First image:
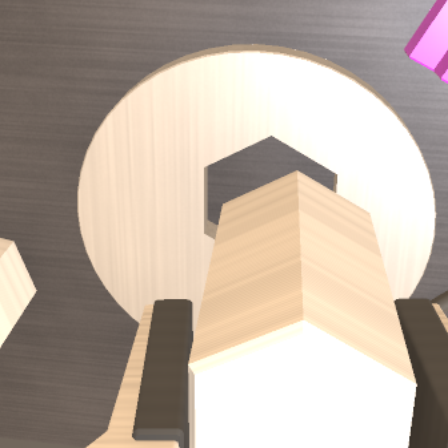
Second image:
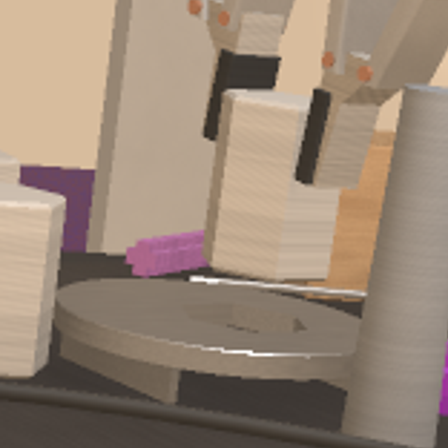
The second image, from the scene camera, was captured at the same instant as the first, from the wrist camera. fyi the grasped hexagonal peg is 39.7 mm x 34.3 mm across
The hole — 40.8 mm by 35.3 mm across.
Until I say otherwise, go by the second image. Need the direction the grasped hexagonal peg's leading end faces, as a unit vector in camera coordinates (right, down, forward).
[-0.12, 0.97, 0.21]
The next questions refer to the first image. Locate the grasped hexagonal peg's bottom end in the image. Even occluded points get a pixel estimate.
[293, 242]
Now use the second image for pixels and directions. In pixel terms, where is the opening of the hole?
[243, 317]
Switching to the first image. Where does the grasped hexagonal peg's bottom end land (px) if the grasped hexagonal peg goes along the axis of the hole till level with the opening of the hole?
[292, 208]
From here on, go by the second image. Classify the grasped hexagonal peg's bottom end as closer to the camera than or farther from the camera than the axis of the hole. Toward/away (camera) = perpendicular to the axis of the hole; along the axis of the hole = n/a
Closer
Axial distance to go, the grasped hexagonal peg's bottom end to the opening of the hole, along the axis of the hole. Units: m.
0.016 m
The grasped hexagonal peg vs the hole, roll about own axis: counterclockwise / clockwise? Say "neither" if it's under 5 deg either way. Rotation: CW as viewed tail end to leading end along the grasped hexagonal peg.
neither
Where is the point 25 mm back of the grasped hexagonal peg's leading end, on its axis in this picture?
[274, 186]
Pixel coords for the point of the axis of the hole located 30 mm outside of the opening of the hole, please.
[257, 218]
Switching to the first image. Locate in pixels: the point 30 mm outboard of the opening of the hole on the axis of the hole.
[265, 275]
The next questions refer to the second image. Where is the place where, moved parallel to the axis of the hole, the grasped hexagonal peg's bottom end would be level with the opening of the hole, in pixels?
[255, 322]
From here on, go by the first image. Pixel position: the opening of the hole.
[268, 205]
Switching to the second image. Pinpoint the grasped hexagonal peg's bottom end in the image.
[263, 270]
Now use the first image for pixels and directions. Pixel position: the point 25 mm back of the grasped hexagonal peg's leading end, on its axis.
[294, 314]
